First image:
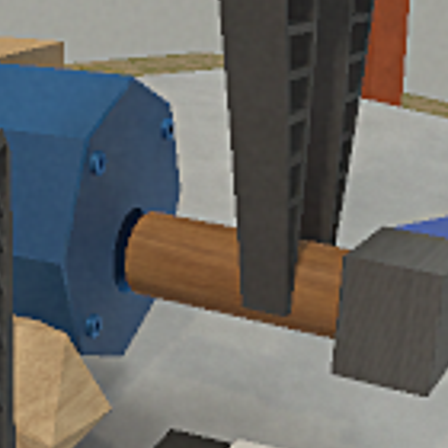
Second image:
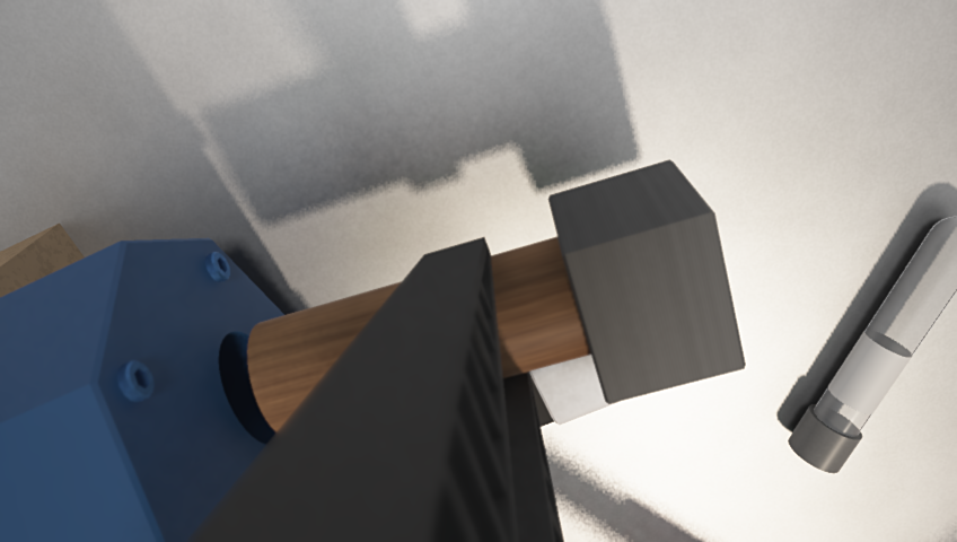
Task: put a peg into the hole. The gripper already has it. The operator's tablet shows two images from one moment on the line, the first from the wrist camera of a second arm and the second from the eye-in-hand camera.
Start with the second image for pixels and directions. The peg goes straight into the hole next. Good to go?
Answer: Not yet. Tilt the peg's rear end 7.0° toward the top of the picture and 2.1° nearer to the camera, pivoting on its tip. Then slide it straight in.
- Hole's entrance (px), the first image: (130, 250)
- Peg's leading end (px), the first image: (146, 253)
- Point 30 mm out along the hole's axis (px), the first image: (238, 269)
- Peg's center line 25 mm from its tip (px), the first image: (232, 271)
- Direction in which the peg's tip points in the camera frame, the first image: [-0.81, -0.20, 0.55]
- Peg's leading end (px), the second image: (276, 378)
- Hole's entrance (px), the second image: (255, 387)
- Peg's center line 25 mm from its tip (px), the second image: (400, 343)
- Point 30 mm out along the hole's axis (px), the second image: (396, 327)
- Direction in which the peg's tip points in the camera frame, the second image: [-0.95, 0.27, 0.12]
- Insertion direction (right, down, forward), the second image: [-0.91, 0.39, 0.16]
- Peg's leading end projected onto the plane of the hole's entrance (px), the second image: (255, 387)
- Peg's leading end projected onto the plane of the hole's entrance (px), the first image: (130, 250)
